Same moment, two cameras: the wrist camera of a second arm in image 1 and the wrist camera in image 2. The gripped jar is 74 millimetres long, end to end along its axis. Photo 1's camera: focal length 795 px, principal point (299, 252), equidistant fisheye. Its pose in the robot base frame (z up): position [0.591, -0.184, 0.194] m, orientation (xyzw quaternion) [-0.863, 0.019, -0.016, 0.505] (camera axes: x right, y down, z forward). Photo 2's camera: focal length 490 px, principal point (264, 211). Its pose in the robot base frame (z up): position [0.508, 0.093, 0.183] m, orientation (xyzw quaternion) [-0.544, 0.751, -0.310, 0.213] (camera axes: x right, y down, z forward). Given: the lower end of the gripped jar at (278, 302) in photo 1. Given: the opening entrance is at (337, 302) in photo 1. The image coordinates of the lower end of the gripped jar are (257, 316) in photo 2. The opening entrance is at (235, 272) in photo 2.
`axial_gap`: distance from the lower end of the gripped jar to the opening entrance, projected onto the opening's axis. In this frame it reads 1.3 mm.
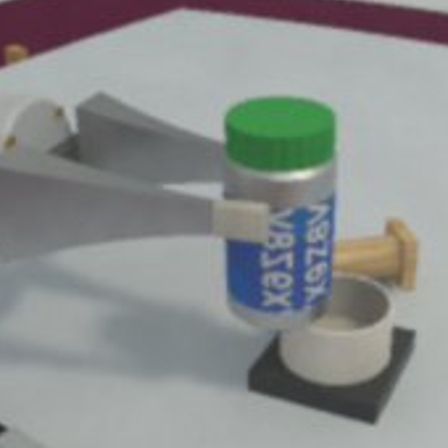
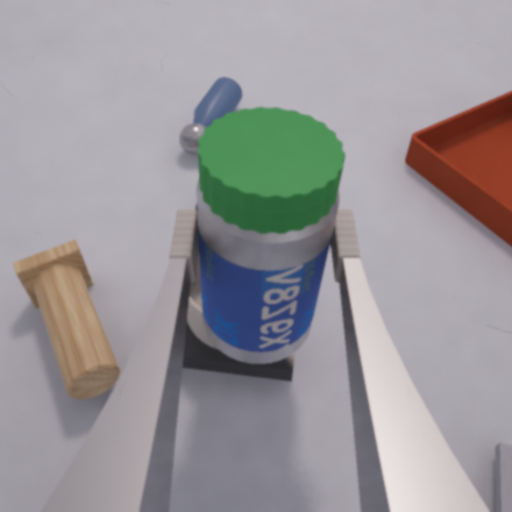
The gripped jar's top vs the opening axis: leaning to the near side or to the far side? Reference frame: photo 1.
near side
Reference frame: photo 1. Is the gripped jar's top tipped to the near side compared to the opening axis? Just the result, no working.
yes
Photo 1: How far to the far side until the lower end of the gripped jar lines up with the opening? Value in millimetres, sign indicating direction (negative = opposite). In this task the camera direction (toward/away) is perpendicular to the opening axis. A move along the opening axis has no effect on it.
3.1
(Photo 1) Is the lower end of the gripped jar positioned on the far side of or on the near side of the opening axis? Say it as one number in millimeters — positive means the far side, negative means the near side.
-3.1
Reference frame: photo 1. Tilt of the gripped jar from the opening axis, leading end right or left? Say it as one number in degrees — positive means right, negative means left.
-1
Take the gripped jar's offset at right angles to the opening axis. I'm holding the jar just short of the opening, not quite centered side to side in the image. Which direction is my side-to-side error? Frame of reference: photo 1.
Leftward.
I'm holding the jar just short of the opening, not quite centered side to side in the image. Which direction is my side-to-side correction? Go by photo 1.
Rightward.
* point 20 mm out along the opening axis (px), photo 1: (339, 255)
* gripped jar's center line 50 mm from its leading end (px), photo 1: (279, 182)
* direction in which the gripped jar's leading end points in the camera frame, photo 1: [-0.02, 0.85, 0.53]
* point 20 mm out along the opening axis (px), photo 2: (234, 237)
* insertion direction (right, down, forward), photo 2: [-0.02, 0.70, 0.72]
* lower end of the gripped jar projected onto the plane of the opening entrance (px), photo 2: (257, 318)
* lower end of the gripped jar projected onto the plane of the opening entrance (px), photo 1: (278, 305)
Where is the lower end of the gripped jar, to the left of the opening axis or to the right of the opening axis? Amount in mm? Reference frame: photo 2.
right, 7.7 mm
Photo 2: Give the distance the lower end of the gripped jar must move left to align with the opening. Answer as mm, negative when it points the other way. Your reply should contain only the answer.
7.7
